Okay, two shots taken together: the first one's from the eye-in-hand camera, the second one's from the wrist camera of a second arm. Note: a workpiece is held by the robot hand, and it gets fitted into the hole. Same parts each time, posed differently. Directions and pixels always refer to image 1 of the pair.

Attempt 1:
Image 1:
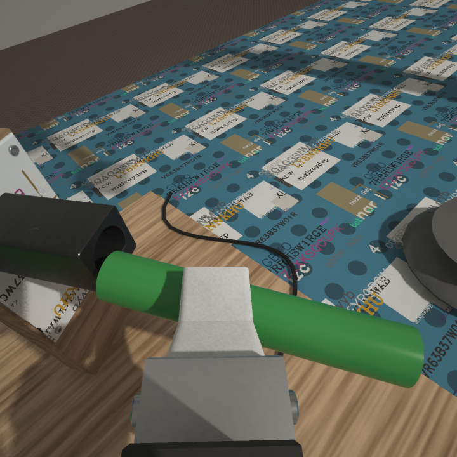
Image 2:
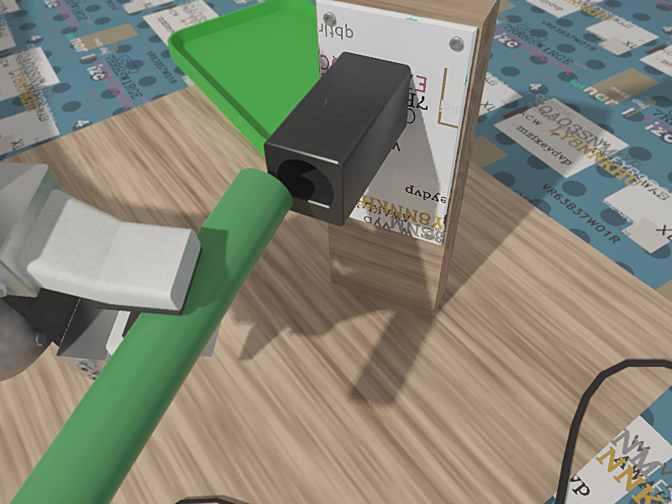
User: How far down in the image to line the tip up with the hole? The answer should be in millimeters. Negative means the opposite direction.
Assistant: -10

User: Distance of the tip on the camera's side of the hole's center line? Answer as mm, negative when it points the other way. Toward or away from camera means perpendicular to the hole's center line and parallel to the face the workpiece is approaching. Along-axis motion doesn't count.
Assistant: 5

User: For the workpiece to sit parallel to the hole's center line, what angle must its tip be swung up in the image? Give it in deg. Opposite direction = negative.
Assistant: -4

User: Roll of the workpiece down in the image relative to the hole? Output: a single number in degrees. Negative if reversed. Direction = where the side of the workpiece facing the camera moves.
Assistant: 13

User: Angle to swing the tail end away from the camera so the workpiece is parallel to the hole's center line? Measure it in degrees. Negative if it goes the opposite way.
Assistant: -7

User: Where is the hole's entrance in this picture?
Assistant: (111, 250)

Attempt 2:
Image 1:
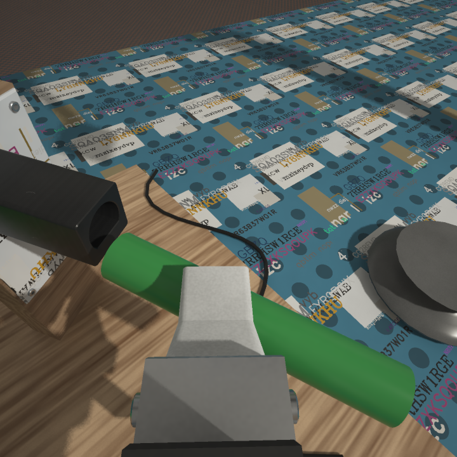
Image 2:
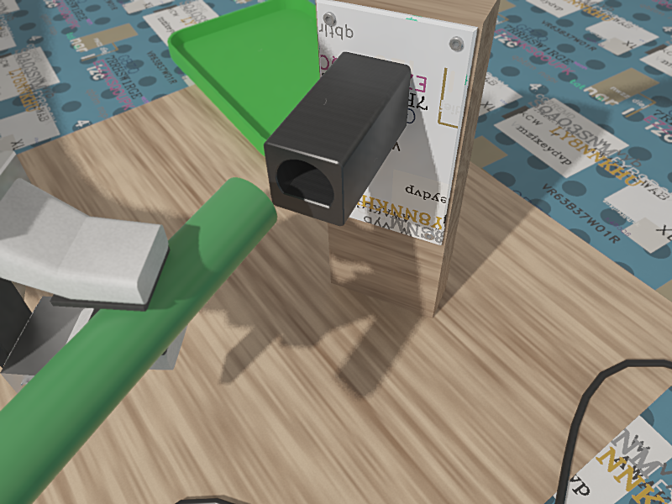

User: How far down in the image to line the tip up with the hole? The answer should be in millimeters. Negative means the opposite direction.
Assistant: -10

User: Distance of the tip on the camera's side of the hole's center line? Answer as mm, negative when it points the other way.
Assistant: 6

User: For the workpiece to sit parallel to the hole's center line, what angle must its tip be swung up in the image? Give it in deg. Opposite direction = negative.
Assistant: -7

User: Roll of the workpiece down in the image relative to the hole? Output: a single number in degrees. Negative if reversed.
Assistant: -15

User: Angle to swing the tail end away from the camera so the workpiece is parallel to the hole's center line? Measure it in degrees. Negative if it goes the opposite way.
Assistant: 0

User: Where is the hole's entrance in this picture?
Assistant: (105, 225)

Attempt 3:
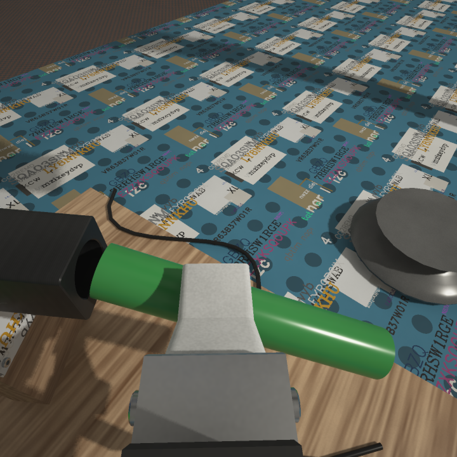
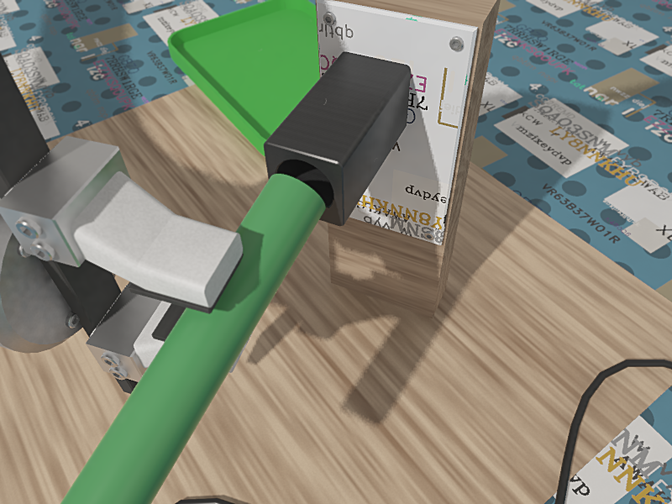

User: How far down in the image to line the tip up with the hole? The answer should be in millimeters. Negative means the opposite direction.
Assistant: 0

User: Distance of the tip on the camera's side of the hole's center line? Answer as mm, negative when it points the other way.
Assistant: 0

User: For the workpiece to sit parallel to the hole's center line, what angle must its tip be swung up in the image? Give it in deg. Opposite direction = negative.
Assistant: -12

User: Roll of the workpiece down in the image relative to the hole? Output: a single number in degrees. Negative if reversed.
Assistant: 2

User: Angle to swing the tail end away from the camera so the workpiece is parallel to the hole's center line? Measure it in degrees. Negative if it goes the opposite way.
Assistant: -12

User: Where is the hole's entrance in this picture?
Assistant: (90, 268)
